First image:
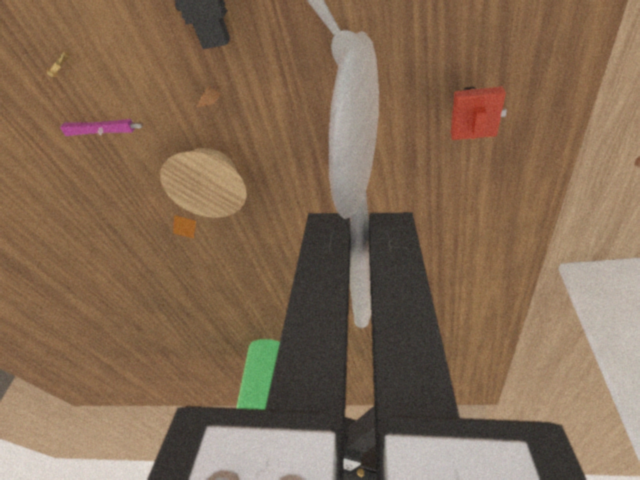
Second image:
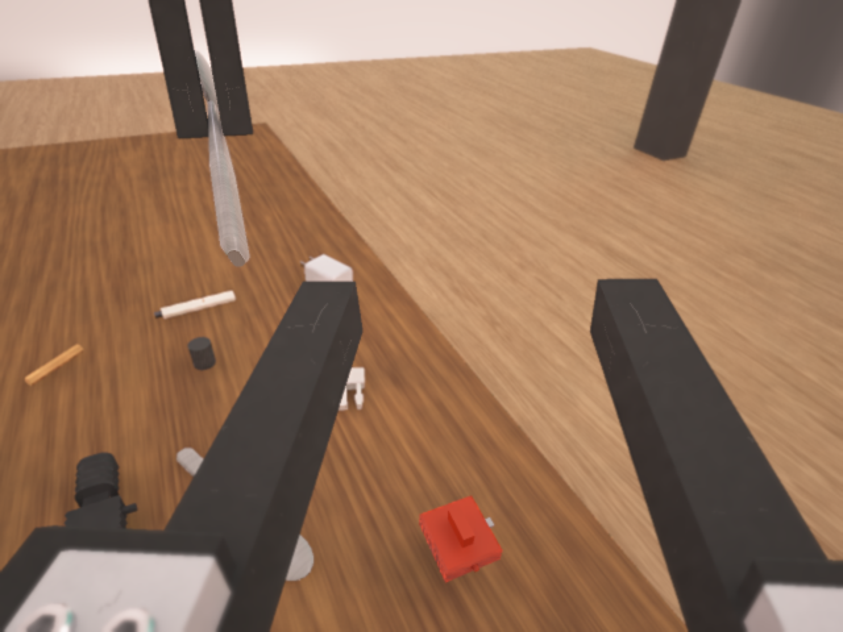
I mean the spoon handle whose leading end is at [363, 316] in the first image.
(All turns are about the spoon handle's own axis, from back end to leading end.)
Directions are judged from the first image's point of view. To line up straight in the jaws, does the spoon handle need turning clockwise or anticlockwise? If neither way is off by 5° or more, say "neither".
anticlockwise
